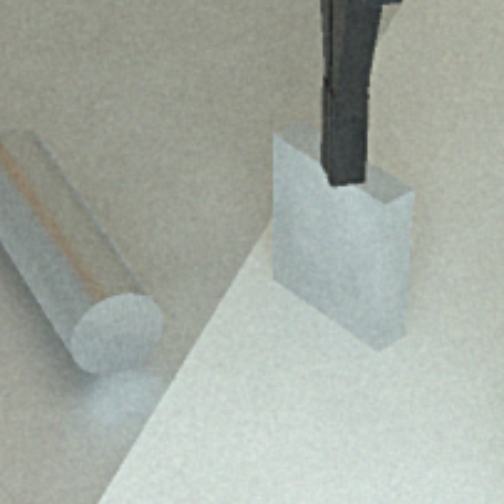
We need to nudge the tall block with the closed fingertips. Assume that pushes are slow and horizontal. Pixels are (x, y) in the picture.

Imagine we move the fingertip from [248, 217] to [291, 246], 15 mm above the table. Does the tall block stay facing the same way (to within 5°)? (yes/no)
yes
